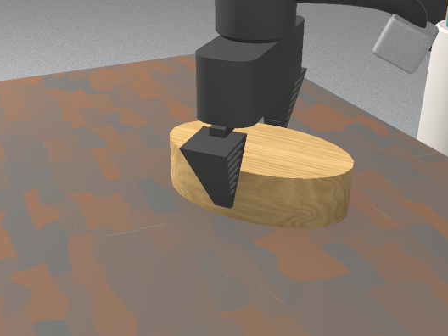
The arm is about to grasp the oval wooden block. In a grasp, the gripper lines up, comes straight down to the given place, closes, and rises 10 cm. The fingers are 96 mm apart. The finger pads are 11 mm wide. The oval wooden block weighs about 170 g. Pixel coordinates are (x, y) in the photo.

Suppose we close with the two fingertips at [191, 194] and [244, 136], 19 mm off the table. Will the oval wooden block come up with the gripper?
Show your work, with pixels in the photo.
Way in: clear.
The fingers overlap it by 18 mm from their tips.
Width at the pads: 70 mm
Once gripped, the pads press on it about 10° from head-on.
Weight: about 170 g
Center of mass: [257, 170], 28 mm horizontally from the middle of where it's gripped
The pads can hold that.
Answer: Yes
